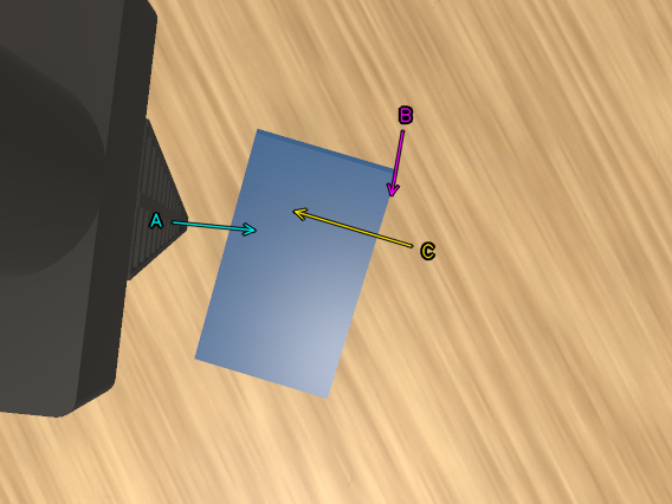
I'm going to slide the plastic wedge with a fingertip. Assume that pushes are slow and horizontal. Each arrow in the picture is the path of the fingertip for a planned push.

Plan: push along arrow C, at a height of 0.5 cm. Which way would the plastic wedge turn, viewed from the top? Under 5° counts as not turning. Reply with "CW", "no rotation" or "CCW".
CCW
